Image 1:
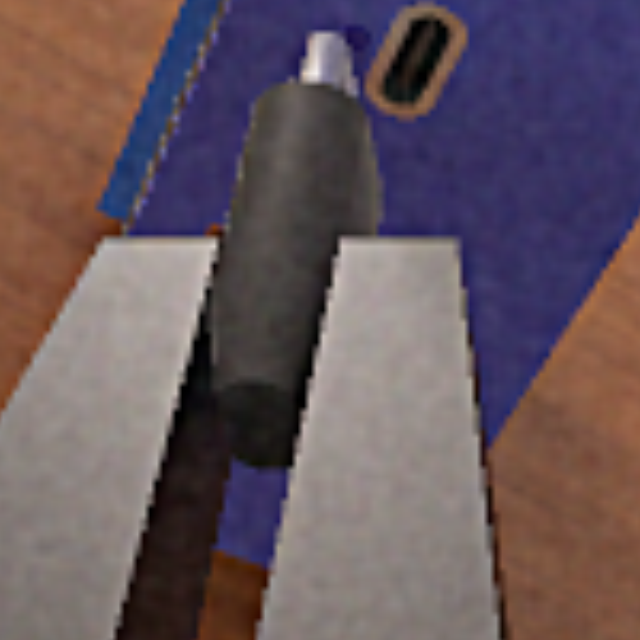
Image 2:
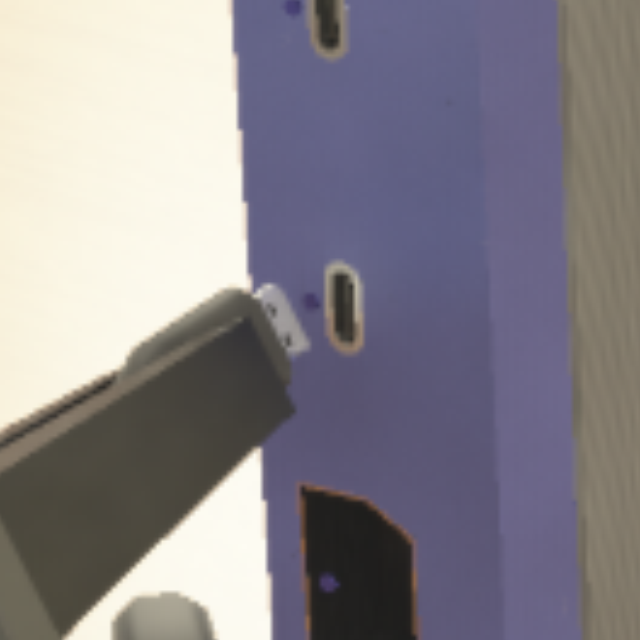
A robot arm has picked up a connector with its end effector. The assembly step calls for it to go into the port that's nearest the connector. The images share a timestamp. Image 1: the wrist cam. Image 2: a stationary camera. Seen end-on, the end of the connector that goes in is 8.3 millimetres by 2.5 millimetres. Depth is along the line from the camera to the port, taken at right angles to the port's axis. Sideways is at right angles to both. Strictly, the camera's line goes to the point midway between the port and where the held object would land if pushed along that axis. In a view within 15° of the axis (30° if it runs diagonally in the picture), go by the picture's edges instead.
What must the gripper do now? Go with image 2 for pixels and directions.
Swing the connector's tail end 3° toward the top of the picture and 4° further from the camera, pivoting on its tip. Turn it 27° clockwise, as seen from its tail end. Move the connector 0.2 cm toward the bottom of the picture and 0.4 cm nearer to the camera. Then guide it straight in.
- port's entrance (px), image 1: [415, 61]
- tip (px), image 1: [335, 77]
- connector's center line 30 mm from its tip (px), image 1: [262, 425]
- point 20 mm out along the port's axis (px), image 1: [349, 266]
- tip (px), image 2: [286, 317]
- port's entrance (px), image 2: [344, 308]
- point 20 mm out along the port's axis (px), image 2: [232, 371]
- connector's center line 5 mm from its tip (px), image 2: [262, 333]
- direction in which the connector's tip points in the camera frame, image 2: [0.59, -0.38, 0.71]
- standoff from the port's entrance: 0.4 cm
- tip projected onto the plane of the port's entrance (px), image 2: [309, 304]
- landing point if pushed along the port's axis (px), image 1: [349, 38]
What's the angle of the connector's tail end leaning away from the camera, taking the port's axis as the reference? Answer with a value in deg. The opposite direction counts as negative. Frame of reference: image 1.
0
